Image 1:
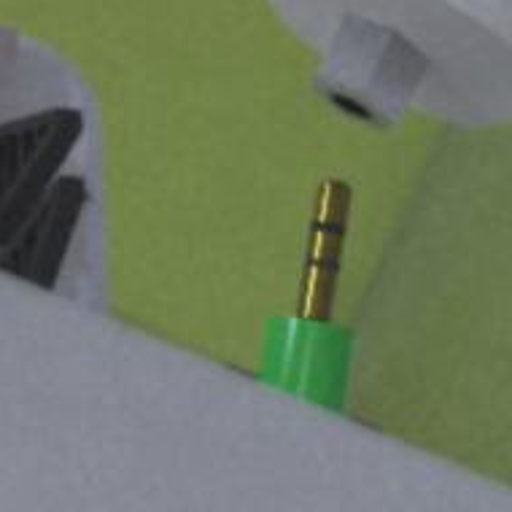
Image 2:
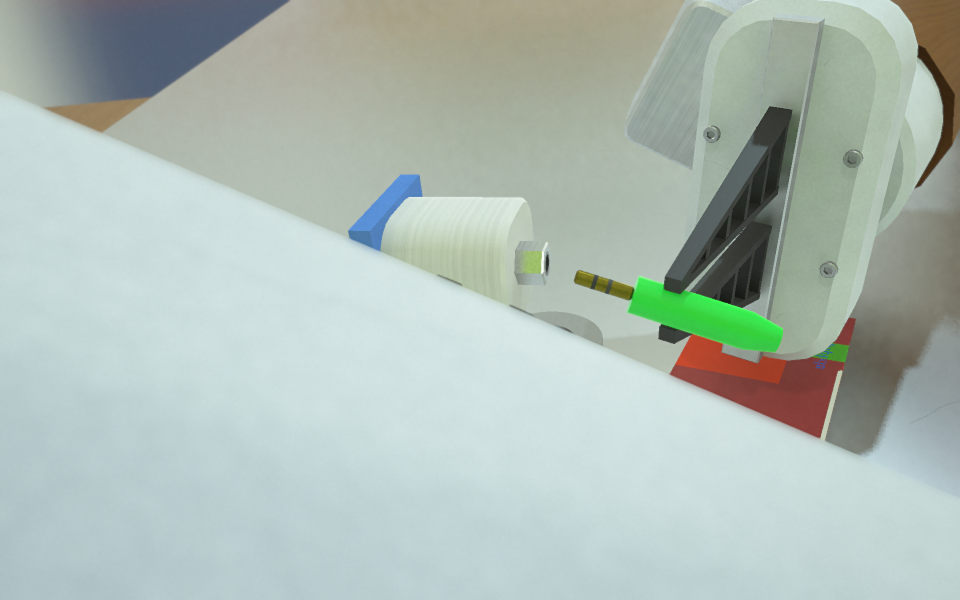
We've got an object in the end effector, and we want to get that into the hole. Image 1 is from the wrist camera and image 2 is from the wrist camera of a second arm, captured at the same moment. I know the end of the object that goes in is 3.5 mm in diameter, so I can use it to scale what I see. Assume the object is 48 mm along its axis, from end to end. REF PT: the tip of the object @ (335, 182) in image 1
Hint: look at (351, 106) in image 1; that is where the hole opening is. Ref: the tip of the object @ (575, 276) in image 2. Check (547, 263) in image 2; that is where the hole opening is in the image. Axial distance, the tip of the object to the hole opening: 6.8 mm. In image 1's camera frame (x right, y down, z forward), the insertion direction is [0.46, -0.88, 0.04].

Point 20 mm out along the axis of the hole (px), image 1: (254, 289)
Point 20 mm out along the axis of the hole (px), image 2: (632, 265)
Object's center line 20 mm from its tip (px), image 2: (657, 302)
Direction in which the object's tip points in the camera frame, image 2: [-0.95, -0.31, 0.10]
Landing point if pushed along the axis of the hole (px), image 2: (546, 275)
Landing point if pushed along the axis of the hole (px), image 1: (368, 121)

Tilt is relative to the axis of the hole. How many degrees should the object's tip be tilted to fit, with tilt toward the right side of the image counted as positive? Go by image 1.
18°

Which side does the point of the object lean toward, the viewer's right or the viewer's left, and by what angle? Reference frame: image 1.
The viewer's left, 18°

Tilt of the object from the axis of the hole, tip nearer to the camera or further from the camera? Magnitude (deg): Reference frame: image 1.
Nearer, 1 degree

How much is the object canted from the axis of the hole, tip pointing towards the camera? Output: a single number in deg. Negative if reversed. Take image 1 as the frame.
1

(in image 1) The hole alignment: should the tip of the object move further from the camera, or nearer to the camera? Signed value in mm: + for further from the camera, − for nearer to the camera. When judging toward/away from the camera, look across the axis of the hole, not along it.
-1.8

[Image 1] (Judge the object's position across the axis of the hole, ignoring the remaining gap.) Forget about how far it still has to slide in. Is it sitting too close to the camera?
No
